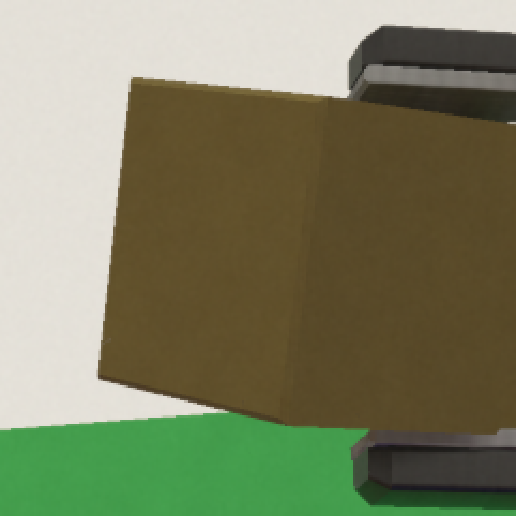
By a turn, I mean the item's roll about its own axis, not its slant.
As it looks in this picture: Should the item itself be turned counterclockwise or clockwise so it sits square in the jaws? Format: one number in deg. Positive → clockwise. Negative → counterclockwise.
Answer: -18
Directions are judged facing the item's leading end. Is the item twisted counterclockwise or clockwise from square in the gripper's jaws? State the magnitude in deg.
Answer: clockwise, 18°
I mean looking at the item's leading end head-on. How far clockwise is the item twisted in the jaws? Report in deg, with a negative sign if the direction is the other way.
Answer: 18
